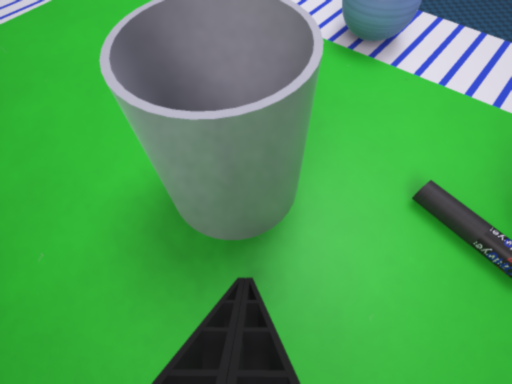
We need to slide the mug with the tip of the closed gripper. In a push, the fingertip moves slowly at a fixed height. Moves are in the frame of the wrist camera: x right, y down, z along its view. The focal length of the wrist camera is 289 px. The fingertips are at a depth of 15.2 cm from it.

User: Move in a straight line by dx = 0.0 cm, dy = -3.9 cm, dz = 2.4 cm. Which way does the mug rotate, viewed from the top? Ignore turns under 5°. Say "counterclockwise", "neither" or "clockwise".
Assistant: neither
